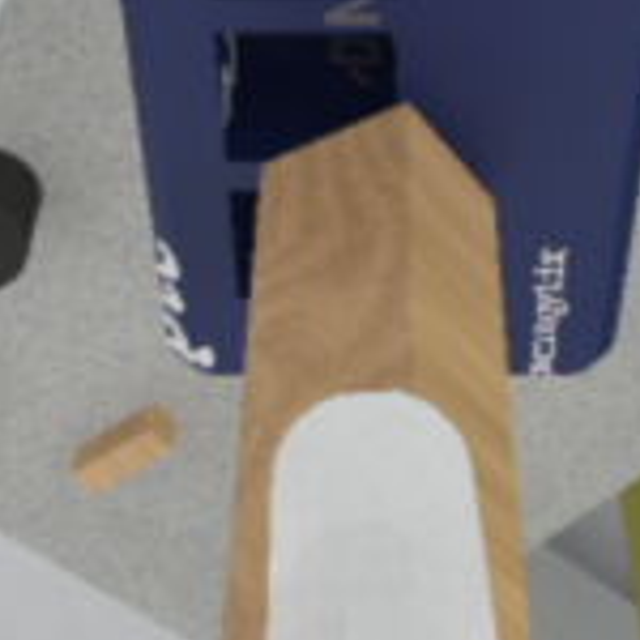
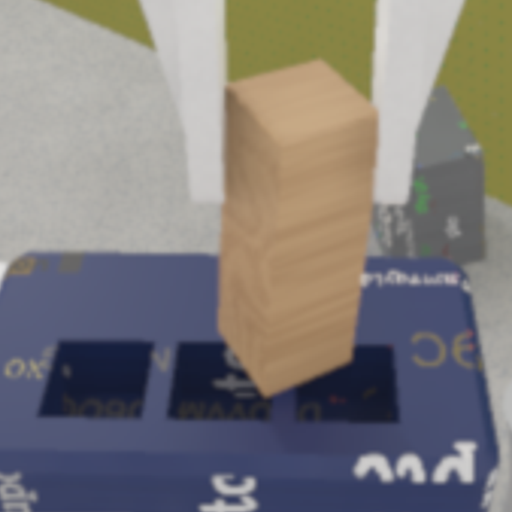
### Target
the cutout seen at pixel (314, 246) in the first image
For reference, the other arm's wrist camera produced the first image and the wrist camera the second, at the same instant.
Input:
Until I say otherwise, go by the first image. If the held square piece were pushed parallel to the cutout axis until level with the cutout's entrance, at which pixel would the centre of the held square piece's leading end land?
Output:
(379, 173)
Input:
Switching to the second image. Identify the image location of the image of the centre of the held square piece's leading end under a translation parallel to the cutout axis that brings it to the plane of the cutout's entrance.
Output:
(283, 350)
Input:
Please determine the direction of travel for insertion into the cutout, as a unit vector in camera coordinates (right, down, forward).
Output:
[-0.01, 0.79, 0.61]
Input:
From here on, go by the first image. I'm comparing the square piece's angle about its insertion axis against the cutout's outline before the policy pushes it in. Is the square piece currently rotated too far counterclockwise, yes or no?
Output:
Yes.
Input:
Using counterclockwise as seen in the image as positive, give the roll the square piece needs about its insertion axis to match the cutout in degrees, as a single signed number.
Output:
-32
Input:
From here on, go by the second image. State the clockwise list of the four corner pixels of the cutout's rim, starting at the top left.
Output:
(296, 343), (394, 344), (400, 423), (295, 421)
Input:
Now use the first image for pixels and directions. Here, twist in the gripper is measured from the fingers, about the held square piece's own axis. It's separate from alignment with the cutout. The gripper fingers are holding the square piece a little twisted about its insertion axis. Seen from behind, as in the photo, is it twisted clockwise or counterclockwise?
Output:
Counterclockwise
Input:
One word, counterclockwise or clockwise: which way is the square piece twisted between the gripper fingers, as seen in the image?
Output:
counterclockwise
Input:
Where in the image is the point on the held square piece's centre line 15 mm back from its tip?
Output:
(379, 371)
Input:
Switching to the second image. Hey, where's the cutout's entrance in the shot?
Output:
(346, 381)
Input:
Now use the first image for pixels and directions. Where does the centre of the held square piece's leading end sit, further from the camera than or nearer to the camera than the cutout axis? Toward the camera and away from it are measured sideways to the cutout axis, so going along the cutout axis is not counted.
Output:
nearer
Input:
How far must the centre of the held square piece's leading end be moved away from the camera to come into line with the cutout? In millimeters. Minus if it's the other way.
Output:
7.5
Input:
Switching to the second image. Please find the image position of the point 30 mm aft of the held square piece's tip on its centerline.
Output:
(300, 140)
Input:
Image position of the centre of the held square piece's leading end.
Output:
(283, 347)
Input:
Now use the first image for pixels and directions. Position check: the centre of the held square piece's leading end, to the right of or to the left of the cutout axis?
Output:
right
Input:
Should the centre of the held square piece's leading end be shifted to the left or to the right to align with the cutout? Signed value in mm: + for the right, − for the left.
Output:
-4.5
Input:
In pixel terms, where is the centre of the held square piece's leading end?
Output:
(379, 179)
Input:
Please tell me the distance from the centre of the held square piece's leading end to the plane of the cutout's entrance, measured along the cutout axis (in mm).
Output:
0.6 mm
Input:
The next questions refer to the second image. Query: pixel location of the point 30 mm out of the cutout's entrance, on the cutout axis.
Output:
(359, 173)
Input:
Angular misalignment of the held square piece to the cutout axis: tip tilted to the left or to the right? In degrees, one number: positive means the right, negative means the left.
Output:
-3
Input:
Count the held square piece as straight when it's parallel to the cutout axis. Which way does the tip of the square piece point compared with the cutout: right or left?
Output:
Left
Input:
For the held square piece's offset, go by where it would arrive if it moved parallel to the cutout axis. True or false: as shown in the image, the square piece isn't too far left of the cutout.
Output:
False
